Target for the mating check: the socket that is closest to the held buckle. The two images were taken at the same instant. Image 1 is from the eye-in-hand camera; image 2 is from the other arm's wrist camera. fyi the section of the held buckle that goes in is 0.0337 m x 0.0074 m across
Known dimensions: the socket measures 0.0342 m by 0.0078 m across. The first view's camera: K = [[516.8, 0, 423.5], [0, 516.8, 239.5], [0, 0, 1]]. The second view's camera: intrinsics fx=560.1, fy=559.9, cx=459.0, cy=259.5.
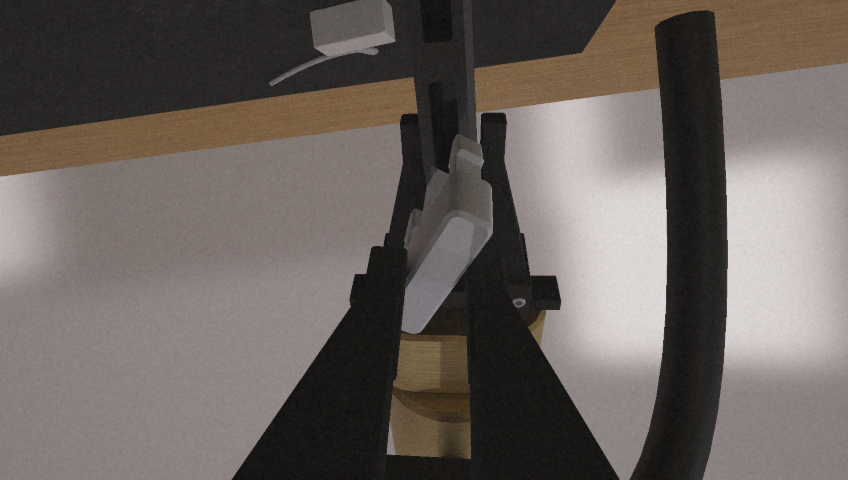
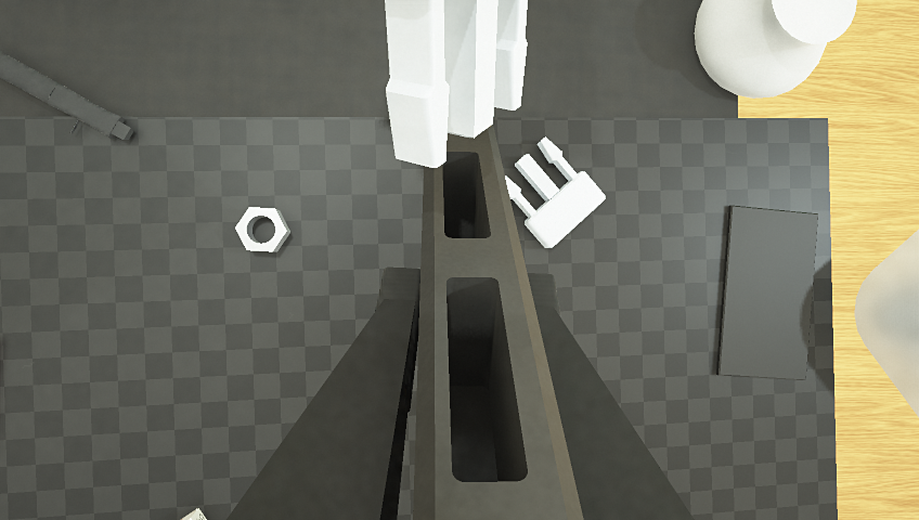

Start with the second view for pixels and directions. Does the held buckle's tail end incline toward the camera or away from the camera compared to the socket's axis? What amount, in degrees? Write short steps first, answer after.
If it were straight, the held buckle would be seen about 68° from end-on
It's seen about 68° from end-on
Its tail end leans 68 - 68 = 0°
=> 0 deg
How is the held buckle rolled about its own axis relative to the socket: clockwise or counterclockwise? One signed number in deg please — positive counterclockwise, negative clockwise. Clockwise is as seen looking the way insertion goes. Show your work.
Across its leading end, its midline runs from (445, 124) to (483, 133)
Matched to the socket, that would run from (442, 129) to (486, 128)
So it's rolled about 31° clockwise
=> -31
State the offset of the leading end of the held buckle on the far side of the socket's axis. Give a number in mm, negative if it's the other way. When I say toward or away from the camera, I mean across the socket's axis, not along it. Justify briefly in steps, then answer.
The second view: leading end at (464, 128), socket at (463, 189)
The first view: leading end at (443, 182), socket at (446, 138)
Let g be the gap along the axis, d the offset away from the second view's camera, and s the offset to the right in the second view
s ≈ -0.4 mm
In the second view it looks 10.0 mm out along the axis: 0.88 g + 0.47 d = 10.0
In the first view it looks 12.2 mm out along the axis: 0.45 g - 0.89 d - 0.05 s = 12.2
Solving: g = 14.7 mm, d = -6.3 mm
=> -6.3
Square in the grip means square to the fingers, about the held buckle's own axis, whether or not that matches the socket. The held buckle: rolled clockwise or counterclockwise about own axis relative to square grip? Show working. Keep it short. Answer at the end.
Across its leading end, its midline runs from (445, 124) to (483, 133)
Square in the fingers, that would run from (442, 128) to (486, 129)
So it's rolled about 23° clockwise
=> Clockwise
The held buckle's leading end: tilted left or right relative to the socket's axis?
Right
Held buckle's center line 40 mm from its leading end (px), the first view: (433, 277)
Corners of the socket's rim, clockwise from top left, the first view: (427, 83), (455, 80), (462, 186), (437, 188)
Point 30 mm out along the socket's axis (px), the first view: (443, 192)
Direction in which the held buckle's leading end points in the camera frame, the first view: [0.09, -0.61, 0.79]
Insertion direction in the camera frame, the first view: [0.06, -0.61, 0.79]
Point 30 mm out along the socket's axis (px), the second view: (470, 22)
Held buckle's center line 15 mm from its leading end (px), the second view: (464, 34)
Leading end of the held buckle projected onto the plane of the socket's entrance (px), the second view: (461, 205)
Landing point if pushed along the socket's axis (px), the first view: (445, 157)
